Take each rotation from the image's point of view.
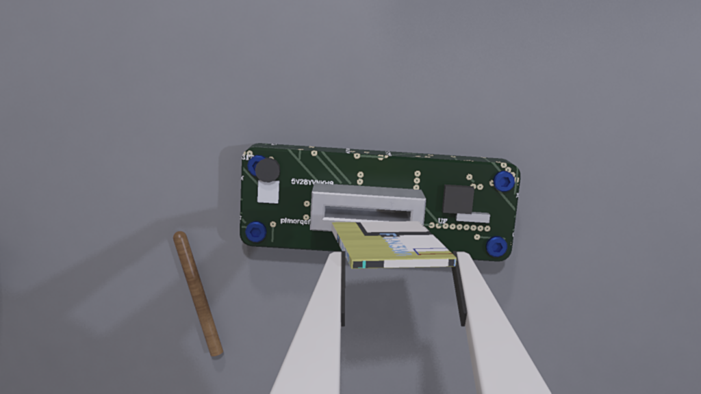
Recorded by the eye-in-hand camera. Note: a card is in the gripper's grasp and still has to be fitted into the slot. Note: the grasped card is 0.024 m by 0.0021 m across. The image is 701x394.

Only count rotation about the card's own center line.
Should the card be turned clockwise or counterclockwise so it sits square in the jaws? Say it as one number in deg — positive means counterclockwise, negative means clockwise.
2
